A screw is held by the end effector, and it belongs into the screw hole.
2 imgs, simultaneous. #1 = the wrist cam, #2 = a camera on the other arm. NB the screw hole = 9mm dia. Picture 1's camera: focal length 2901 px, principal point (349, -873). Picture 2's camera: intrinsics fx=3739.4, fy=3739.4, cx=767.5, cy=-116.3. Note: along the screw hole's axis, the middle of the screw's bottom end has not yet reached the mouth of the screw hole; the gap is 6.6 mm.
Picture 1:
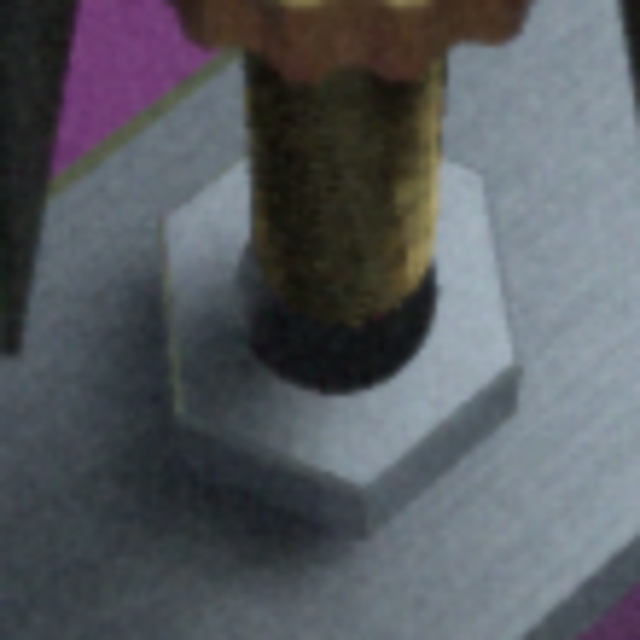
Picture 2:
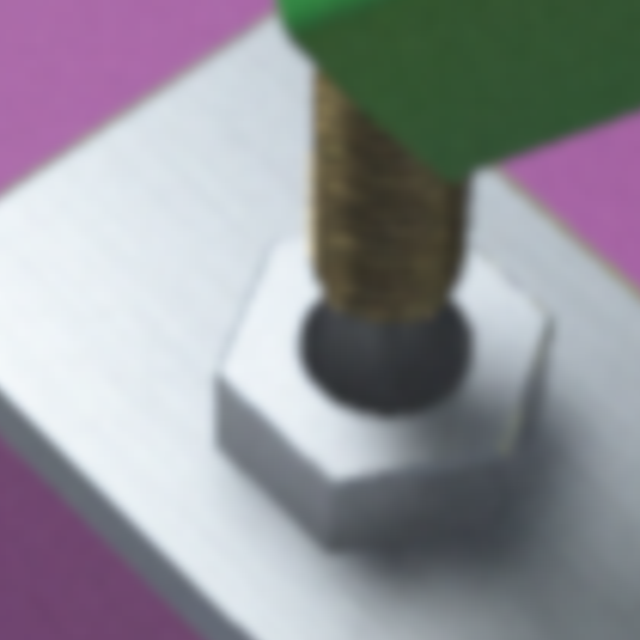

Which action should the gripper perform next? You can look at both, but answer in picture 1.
It's lined up and straight, so guide it straight in.
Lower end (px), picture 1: (343, 233)
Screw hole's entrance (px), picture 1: (336, 289)
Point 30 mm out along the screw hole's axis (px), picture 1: (335, 2)
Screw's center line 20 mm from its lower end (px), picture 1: (345, 38)
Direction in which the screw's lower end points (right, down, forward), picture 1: [-0.01, 0.65, 0.76]
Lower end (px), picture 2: (387, 262)
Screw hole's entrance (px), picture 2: (386, 343)
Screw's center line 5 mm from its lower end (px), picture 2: (390, 200)
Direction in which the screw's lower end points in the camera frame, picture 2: [-0.10, 0.66, 0.74]
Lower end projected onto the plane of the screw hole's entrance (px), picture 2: (383, 338)
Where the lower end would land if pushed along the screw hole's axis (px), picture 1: (342, 287)
